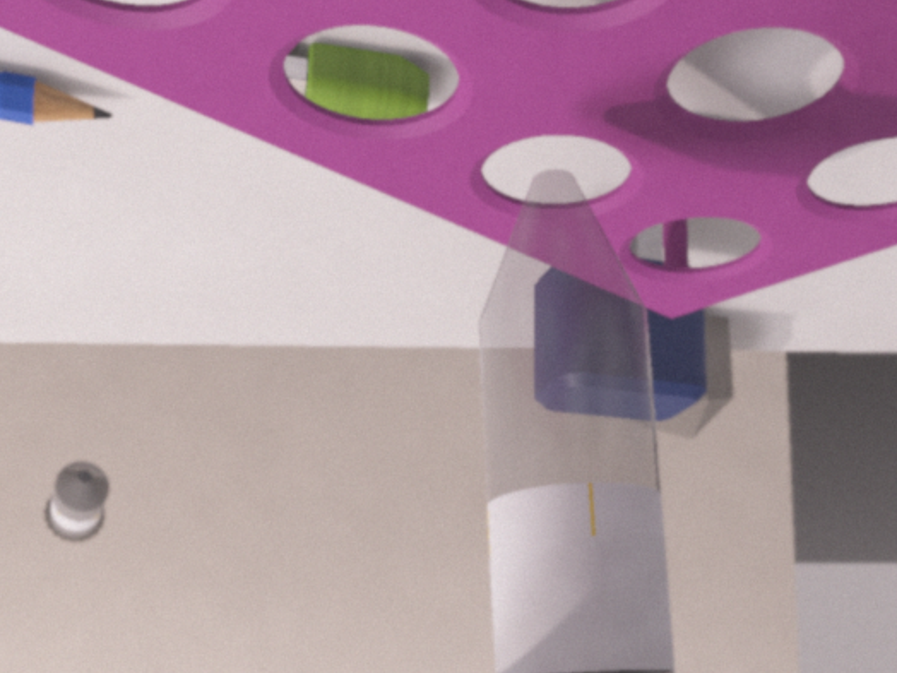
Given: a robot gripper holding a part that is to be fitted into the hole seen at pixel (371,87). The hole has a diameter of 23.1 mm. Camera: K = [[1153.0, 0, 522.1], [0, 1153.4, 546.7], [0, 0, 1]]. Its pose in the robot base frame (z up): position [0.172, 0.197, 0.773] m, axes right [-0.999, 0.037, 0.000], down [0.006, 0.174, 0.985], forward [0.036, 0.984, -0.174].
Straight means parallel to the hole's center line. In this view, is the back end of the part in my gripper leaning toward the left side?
No

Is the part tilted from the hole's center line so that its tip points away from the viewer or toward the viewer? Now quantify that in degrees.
0°
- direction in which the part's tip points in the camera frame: [-0.06, -0.98, 0.17]
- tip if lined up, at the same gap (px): (370, 160)
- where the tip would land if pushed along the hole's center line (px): (552, 107)

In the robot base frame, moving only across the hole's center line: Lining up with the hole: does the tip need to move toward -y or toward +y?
-y
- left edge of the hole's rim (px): (284, 84)
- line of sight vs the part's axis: 63°

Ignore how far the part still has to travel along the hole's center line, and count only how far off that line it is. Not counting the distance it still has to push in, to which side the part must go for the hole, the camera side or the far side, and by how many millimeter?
To the camera side, 3.6 mm.

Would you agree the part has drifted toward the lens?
No

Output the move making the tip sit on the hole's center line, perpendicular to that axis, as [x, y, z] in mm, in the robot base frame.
[23.9, -5.9, 0.0]
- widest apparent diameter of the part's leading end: 41 px
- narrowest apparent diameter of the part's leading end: 20 px
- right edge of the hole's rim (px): (458, 89)
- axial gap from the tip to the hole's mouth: 10.5 mm

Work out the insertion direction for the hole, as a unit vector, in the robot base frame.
[0.00, 0.00, -1.00]
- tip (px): (553, 179)
